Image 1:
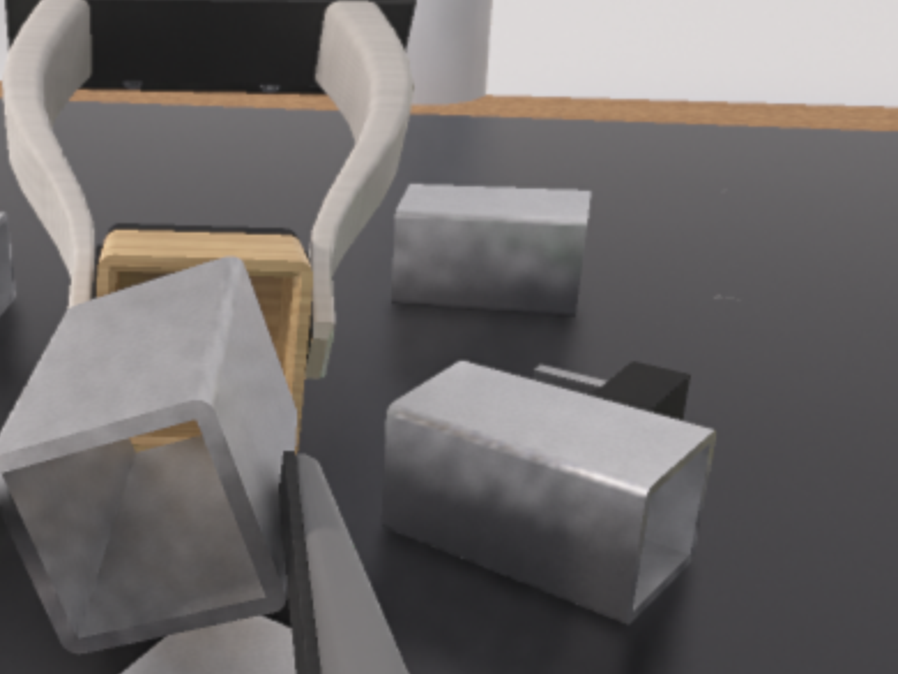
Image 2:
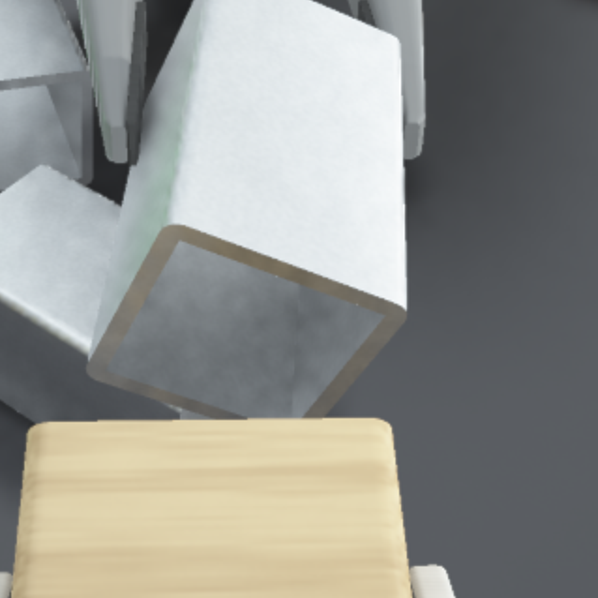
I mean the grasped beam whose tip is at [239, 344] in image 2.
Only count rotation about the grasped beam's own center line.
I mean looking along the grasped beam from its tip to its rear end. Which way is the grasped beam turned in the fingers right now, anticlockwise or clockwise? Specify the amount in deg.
22.8 deg clockwise

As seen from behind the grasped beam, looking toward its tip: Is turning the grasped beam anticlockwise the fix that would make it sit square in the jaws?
No

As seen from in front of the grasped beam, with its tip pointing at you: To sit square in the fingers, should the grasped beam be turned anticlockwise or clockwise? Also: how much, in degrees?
22.8 deg anticlockwise

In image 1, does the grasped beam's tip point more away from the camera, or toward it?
Away
